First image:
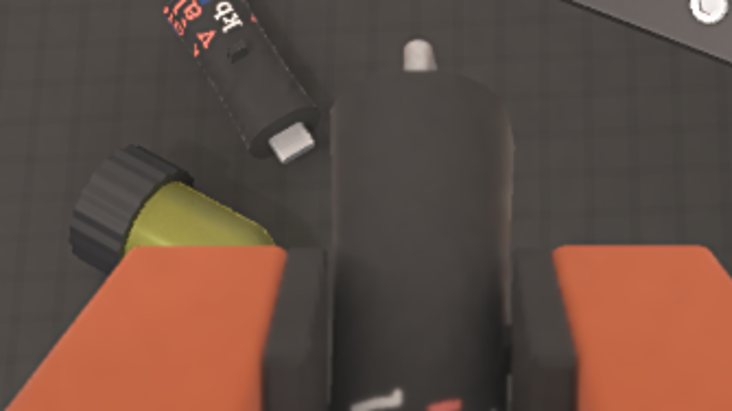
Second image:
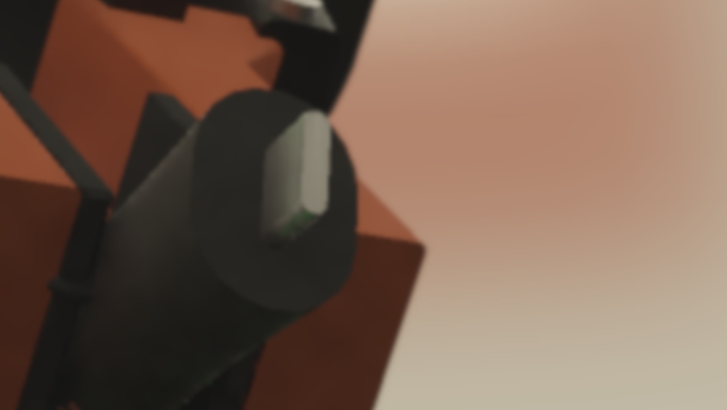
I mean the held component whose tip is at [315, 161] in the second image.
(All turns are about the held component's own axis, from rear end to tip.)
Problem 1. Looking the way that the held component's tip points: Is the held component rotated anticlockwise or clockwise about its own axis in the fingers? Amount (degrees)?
anticlockwise, 8°
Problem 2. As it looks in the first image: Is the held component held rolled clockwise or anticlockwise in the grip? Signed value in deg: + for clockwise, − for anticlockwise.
-8
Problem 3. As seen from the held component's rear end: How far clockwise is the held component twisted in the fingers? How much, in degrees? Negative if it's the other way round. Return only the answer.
-8
